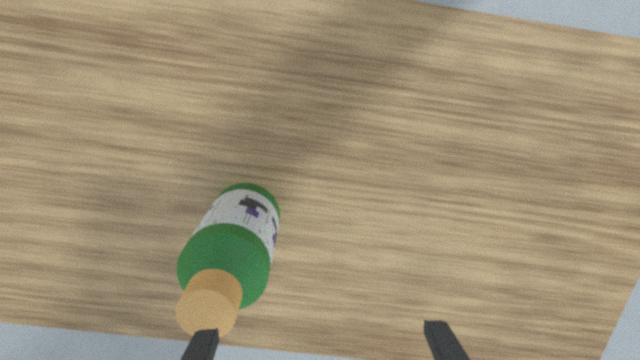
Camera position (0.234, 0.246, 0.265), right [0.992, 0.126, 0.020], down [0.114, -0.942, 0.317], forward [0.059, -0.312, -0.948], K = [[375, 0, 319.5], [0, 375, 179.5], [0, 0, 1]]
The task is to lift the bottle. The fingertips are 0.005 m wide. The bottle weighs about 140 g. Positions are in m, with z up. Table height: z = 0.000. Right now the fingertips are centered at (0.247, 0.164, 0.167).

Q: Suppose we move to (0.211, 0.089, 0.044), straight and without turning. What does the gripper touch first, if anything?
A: The bottle
